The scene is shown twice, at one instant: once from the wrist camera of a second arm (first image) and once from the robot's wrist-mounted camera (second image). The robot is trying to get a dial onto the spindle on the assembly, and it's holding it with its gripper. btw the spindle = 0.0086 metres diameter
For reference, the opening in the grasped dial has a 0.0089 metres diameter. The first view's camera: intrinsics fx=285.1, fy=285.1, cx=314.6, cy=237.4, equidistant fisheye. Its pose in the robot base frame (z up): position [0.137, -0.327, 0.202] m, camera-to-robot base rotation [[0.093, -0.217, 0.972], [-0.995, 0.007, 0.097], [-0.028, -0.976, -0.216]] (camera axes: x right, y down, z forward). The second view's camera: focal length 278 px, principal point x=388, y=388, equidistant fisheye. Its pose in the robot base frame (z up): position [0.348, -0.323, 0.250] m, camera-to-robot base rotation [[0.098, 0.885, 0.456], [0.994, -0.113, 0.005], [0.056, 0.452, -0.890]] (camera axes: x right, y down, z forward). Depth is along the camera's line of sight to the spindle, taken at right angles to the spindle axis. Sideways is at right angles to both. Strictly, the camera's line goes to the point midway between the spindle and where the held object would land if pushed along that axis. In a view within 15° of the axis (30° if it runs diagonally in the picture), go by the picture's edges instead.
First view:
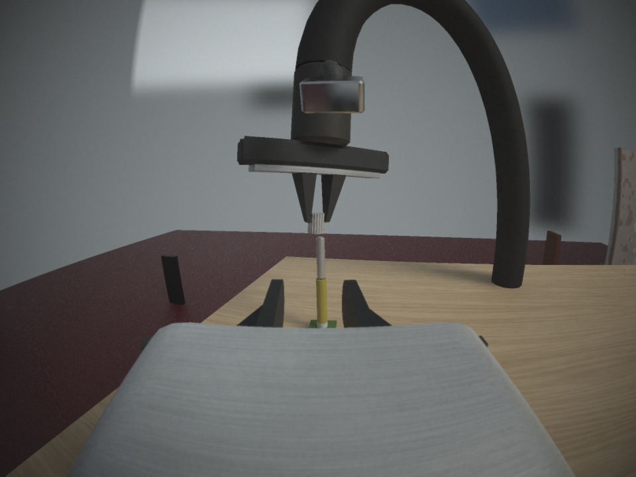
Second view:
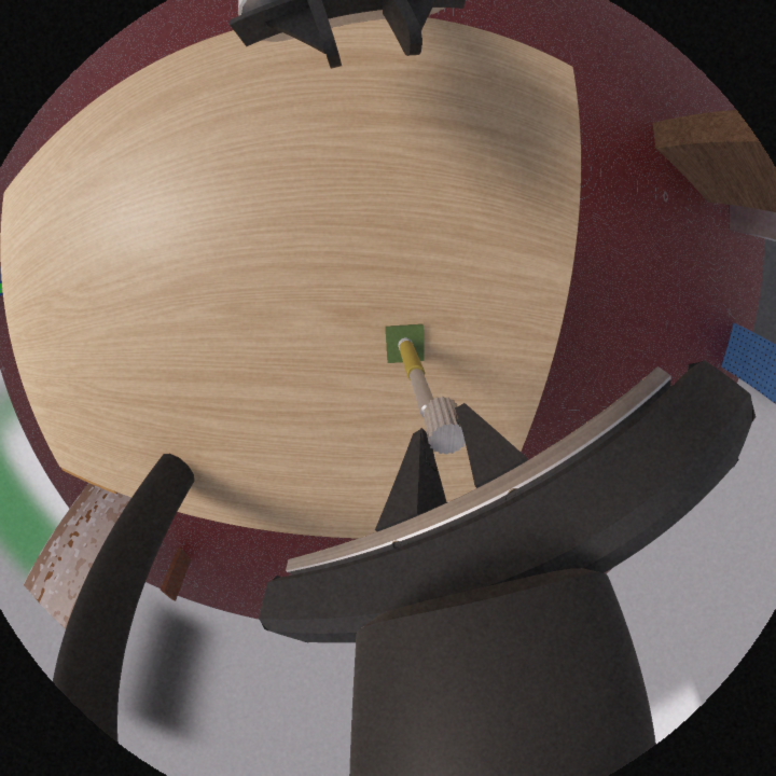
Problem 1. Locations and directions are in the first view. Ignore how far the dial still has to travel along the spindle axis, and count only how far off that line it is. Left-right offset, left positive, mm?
4.5 mm
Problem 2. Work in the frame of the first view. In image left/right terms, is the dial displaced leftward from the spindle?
Yes
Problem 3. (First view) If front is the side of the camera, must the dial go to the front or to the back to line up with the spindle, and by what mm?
To the back, 3.2 mm.
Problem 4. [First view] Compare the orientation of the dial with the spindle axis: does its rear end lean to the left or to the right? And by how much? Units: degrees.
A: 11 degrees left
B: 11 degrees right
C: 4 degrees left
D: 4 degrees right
D
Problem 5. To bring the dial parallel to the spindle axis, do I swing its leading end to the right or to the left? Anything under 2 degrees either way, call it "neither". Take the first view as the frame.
Right
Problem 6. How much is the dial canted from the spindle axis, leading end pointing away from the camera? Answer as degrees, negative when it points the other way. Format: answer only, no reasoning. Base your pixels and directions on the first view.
-2
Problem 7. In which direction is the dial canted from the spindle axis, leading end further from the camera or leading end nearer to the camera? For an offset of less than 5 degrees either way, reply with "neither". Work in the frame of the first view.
neither
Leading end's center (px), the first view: x=315, y=232
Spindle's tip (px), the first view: x=320, y=237
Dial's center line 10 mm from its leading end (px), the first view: x=316, y=222
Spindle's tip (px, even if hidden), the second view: x=429, y=413
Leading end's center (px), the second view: x=441, y=411
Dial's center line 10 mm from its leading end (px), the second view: x=444, y=424
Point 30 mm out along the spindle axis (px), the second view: x=443, y=454
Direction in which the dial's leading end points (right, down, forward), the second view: [0.01, -0.49, 0.87]
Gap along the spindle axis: 5.2 mm
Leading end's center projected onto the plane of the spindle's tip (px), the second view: x=438, y=405
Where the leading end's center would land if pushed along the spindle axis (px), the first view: x=315, y=237
